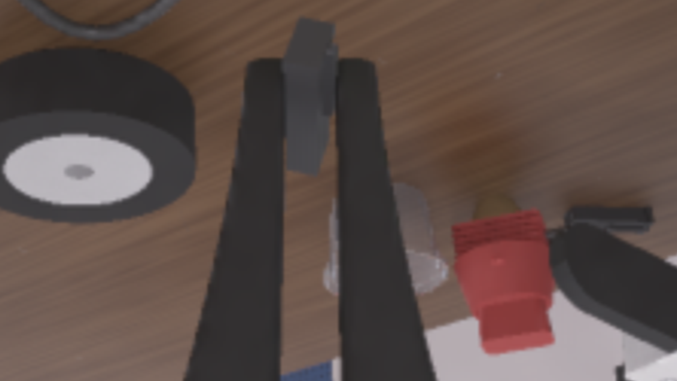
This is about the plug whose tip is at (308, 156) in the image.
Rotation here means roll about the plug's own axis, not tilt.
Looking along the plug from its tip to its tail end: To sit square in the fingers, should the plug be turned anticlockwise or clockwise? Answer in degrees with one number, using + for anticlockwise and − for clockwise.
-15
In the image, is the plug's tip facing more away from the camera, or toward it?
Away
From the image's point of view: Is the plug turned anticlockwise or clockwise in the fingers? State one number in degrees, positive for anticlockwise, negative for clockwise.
-15
